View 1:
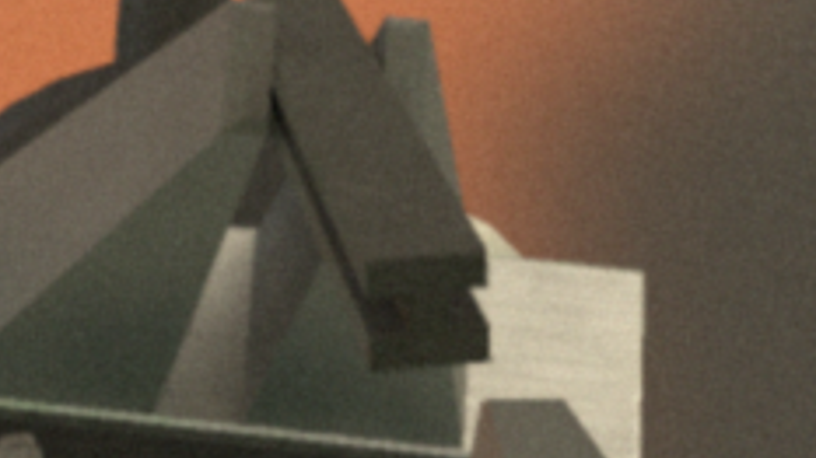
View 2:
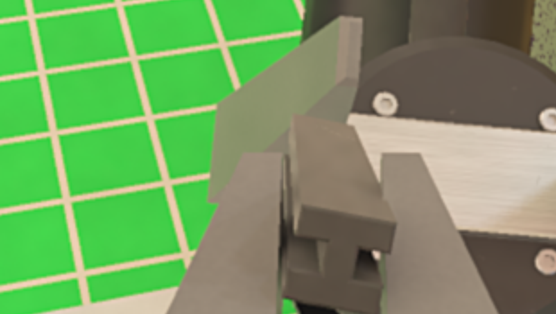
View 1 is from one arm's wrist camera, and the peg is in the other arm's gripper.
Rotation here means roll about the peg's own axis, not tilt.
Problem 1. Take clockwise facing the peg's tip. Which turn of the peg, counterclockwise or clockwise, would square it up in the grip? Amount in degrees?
clockwise, 12 degrees

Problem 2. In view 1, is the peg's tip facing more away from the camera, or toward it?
toward
